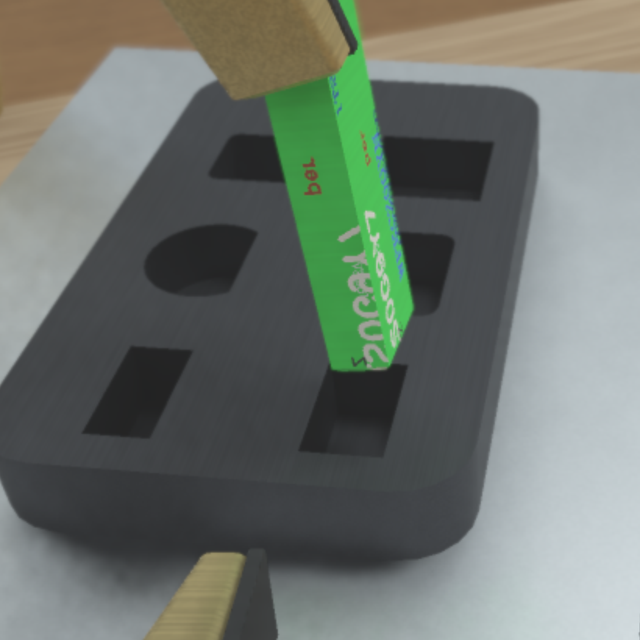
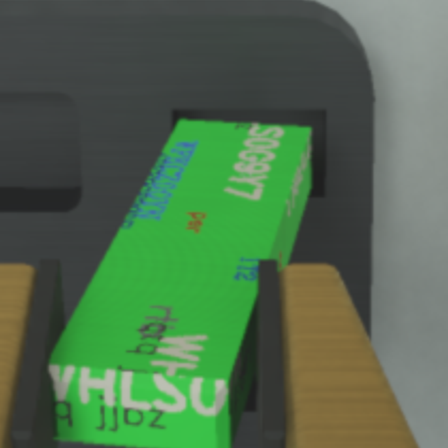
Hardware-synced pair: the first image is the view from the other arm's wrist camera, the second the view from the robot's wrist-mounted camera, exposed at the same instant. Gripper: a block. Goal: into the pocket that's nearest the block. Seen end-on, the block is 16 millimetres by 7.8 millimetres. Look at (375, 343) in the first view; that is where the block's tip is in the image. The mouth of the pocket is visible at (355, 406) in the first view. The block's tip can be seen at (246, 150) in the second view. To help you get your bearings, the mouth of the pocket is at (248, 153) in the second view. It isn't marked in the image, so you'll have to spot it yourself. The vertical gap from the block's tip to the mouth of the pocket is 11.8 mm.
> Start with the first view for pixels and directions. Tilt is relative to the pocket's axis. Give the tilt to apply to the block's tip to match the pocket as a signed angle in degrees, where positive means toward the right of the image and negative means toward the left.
-5.6°
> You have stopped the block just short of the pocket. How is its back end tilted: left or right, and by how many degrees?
Left, 5.6°
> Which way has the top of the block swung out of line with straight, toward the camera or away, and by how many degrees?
Away from the camera, 10.4°
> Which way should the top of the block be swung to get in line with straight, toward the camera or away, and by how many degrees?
Toward the camera, 10.4°
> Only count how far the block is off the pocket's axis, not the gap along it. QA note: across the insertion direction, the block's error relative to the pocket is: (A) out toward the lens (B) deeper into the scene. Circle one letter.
A
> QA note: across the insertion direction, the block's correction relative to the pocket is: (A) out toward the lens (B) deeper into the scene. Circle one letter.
B
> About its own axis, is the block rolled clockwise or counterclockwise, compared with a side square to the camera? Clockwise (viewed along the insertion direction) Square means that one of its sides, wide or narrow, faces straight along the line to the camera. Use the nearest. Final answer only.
clockwise
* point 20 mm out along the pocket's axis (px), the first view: (341, 293)
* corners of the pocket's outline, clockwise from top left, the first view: (330, 359), (408, 364), (383, 457), (297, 451)
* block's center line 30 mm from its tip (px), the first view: (329, 130)
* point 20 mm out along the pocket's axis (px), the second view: (245, 200)
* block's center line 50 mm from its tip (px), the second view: (152, 374)
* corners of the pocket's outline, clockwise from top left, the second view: (171, 109), (326, 109), (325, 197), (172, 196)
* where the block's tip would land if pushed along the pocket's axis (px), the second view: (248, 125)
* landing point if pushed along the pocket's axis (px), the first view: (382, 408)
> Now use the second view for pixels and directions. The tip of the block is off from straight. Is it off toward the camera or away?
toward
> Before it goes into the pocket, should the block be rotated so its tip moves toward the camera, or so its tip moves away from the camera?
It should be rotated so its tip moves away from the camera.
